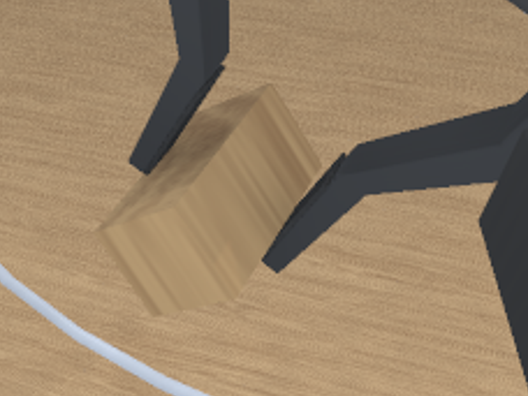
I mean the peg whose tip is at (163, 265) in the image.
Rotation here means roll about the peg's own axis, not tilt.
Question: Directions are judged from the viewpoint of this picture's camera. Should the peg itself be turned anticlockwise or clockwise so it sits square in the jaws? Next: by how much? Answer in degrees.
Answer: anticlockwise, 27°
